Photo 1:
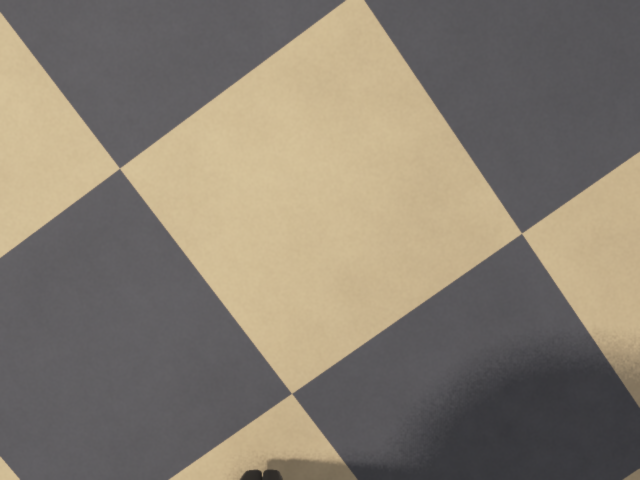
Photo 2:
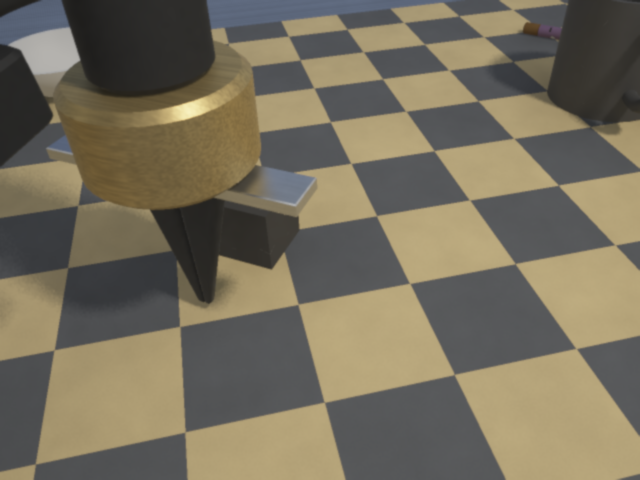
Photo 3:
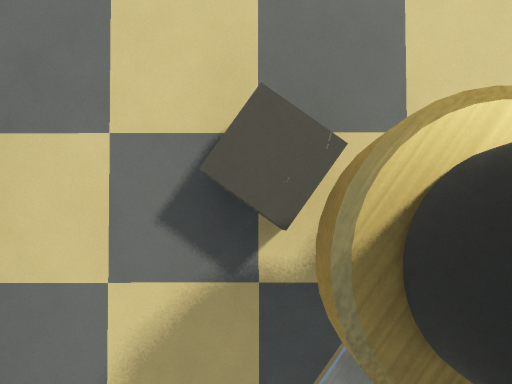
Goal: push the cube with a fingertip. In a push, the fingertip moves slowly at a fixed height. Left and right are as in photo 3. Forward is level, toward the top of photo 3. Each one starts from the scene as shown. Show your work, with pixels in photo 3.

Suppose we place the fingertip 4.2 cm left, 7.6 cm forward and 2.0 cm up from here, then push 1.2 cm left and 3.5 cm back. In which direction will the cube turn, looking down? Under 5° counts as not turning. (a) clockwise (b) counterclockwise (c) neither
Center of mass: (272, 161)
Path: (280, 37) to (246, 134)
Looking along the push, its line passes 1.2 cm right of the center of mass.
Pushing on the right turns it counterclockwise.
Answer: b

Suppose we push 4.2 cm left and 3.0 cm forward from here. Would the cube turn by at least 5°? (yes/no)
Center of mass: (272, 161)
Path: (387, 245) to (278, 168)
The line of the push goes through the center of mass.
That leaves almost no lever to turn it.
Answer: no

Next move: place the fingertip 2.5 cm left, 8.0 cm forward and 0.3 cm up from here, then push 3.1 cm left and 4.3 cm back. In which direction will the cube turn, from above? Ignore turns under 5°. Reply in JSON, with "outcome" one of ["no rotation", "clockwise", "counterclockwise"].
Center of mass: (272, 161)
Path: (322, 39) to (243, 150)
Looking along the push, its line passes 1.2 cm right of the center of mass.
Pushing on the right turns it counterclockwise.
Answer: {"outcome": "counterclockwise"}

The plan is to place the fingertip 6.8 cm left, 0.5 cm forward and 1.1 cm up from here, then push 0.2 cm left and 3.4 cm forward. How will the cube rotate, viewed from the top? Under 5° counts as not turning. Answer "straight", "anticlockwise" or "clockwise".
Center of mass: (272, 161)
Path: (209, 233) to (203, 142)
Looking along the push, its line passes 2.5 cm left of the center of mass.
Pushing on the left turns it clockwise.
Answer: clockwise
